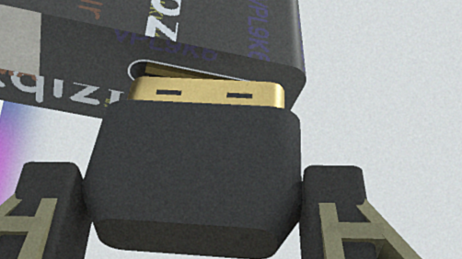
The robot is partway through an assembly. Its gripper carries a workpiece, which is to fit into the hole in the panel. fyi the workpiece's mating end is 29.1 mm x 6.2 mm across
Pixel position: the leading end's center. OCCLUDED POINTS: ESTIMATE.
(207, 89)
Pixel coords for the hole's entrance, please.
(201, 83)
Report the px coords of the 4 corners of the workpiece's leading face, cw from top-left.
(130, 75), (283, 81), (282, 104), (135, 97)
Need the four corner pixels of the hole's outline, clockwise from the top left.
(133, 58), (274, 86), (264, 106), (128, 80)
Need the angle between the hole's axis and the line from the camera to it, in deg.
48°
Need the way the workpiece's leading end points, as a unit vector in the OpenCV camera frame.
[0.10, -0.70, 0.71]
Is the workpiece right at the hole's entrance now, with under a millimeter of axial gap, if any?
No
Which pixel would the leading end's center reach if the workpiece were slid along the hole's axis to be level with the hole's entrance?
(208, 64)
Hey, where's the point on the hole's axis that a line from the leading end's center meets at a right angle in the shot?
(199, 108)
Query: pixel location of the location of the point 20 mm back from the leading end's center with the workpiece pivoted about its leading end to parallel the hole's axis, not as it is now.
(201, 180)
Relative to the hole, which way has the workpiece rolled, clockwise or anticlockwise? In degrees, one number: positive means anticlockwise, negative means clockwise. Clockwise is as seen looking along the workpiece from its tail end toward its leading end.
+17
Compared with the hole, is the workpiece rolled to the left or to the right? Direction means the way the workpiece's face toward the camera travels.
Left
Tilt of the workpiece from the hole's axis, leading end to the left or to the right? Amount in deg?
Right, 3°
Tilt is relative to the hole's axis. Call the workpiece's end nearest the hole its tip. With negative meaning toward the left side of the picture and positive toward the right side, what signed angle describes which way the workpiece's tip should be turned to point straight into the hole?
-3°
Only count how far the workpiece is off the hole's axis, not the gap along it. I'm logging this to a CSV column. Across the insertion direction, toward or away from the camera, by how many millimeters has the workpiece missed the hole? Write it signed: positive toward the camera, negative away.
5.8
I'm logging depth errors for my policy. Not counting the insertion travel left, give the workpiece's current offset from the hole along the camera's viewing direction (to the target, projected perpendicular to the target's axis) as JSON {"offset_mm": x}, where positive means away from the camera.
{"offset_mm": -5.8}
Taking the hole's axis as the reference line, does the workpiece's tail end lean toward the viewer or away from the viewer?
Toward
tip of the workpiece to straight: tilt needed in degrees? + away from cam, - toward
-2°
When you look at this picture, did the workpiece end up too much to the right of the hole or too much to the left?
right
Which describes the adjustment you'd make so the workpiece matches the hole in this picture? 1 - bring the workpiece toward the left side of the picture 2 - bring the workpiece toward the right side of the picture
1
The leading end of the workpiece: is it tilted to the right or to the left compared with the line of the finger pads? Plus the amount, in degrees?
Right, 3°
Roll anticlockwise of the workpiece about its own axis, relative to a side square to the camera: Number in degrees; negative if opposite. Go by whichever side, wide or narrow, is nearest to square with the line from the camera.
+8
